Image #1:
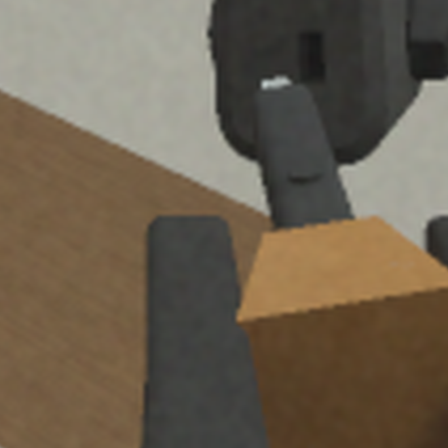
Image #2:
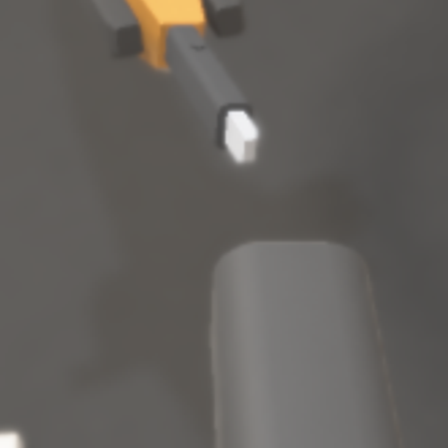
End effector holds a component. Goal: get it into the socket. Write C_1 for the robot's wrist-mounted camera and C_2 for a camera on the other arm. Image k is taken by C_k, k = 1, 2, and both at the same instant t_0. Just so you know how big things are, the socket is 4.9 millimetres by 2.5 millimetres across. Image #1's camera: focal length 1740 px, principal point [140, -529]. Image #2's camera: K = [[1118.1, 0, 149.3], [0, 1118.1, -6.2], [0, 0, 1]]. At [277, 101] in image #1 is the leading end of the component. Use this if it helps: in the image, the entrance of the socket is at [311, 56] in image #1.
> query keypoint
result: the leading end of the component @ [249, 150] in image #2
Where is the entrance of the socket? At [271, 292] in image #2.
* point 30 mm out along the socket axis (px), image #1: [257, 89]
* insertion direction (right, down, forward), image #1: [0.24, 0.23, 0.94]
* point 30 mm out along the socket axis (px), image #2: [253, 117]
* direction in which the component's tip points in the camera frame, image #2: [0.24, 0.37, -0.90]
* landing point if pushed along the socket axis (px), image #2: [264, 301]
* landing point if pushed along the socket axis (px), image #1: [319, 72]
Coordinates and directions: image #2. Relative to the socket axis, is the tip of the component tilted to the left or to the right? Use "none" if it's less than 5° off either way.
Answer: right
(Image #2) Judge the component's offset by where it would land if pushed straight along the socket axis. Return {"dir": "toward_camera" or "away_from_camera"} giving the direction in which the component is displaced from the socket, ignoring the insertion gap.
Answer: {"dir": "away_from_camera"}
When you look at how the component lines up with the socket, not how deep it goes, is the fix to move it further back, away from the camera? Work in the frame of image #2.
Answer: No
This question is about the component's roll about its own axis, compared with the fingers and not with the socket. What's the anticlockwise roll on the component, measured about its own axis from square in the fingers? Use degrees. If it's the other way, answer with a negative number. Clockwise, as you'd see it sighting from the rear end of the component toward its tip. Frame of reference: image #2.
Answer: 9
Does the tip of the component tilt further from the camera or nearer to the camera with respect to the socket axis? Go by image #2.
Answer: nearer
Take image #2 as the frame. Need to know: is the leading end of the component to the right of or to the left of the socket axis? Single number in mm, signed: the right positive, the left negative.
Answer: -1
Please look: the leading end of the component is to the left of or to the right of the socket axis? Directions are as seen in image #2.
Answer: left
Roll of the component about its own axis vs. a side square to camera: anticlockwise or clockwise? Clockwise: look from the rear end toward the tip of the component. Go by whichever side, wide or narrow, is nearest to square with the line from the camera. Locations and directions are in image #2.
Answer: anticlockwise
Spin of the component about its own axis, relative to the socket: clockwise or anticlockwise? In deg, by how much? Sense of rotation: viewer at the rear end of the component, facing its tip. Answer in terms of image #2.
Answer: anticlockwise, 6°
